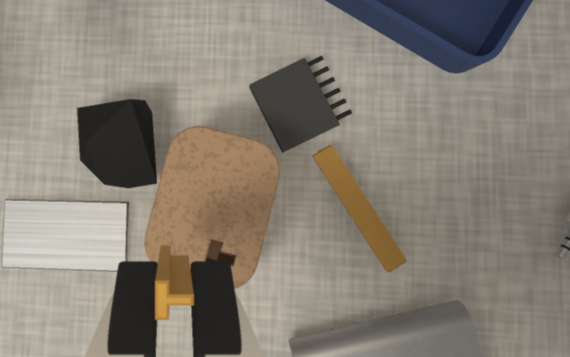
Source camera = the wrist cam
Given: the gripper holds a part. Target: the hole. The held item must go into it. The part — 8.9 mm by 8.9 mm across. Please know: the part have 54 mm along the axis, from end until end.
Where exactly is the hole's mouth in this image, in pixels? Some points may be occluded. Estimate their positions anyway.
[221, 256]
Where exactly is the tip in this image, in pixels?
[174, 259]
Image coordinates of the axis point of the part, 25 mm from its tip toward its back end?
[174, 274]
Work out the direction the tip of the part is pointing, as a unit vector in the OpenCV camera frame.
[0.00, 0.06, 1.00]
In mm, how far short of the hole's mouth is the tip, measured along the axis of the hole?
Can't tell exactly when looking along the axis: about 15 to 38 mm. A side view would settle it.
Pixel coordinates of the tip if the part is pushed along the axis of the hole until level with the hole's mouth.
[180, 249]
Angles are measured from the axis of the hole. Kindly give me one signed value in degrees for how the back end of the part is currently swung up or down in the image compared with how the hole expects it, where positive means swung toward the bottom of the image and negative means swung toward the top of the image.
+3°
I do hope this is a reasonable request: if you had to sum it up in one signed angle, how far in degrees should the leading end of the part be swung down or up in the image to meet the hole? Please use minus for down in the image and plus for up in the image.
-3°
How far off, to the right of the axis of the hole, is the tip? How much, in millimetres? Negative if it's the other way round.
-15
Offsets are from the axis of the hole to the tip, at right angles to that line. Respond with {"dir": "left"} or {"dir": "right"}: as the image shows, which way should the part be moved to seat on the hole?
{"dir": "right"}
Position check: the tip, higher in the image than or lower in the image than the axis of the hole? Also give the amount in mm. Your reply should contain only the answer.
2 mm higher
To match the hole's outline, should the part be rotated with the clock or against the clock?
with
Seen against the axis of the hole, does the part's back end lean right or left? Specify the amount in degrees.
5° right
